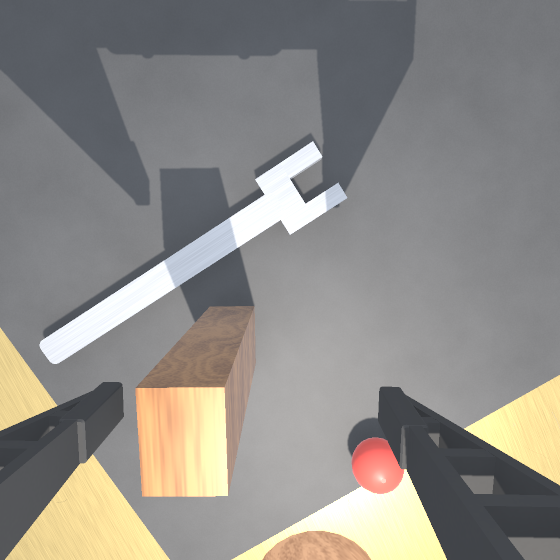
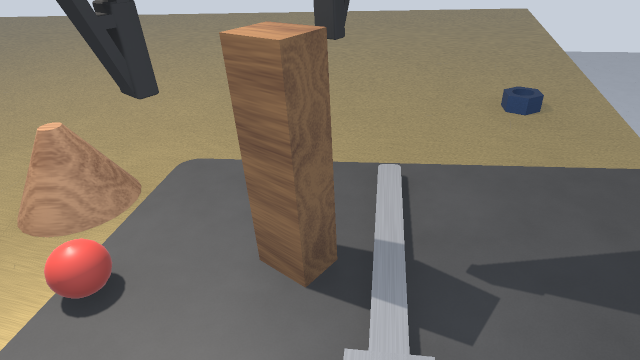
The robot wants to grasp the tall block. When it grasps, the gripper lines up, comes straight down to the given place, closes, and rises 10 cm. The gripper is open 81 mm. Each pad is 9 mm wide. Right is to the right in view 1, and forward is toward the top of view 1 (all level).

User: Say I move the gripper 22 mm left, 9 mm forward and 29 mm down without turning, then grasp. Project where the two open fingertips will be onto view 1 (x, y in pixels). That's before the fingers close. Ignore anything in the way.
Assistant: [96, 344] and [305, 348]

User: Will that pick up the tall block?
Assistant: Yes
